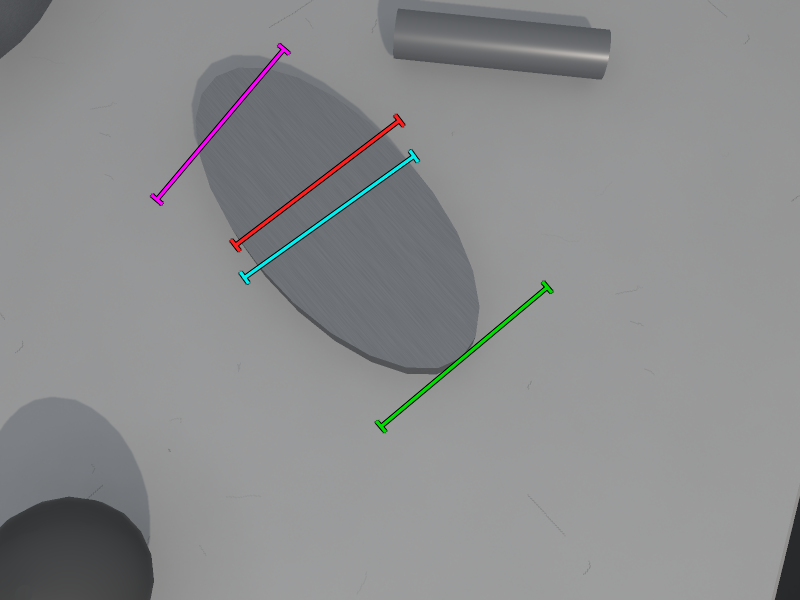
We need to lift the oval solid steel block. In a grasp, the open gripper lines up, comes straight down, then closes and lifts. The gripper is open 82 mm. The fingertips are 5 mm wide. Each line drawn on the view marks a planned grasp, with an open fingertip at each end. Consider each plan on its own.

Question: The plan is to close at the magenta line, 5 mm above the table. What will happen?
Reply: It slips out as the fingers close.

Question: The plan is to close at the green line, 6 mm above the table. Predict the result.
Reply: It slips out as the fingers close.
